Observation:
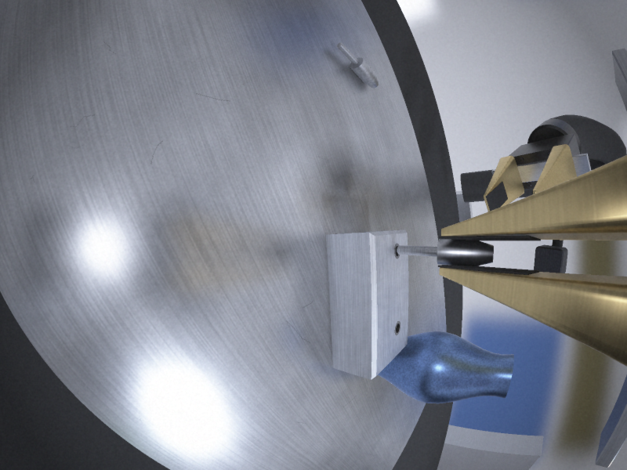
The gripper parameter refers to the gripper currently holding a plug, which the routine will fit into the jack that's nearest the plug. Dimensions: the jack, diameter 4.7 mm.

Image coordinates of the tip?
(398, 249)
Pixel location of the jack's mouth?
(397, 251)
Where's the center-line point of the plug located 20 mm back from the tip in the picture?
(443, 251)
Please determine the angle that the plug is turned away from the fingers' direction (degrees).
26
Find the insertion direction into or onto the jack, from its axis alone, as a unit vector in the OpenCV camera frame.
[-0.74, 0.03, 0.67]
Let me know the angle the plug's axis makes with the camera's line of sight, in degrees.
72
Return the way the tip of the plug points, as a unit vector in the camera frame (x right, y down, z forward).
[-0.79, -0.03, 0.61]
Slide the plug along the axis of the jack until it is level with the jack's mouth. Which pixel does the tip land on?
(393, 249)
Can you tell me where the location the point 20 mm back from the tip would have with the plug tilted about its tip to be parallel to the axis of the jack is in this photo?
(443, 249)
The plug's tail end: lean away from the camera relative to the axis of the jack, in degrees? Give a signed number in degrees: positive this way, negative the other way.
4
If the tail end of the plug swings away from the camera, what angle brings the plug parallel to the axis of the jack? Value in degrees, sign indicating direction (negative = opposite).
-4
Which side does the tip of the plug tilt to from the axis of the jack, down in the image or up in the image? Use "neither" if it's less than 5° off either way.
neither
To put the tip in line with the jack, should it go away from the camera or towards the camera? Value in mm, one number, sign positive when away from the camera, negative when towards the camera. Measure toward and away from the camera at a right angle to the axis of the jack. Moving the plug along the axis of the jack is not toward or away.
3.8
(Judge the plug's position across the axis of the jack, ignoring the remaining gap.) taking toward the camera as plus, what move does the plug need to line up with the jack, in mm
-3.8 mm
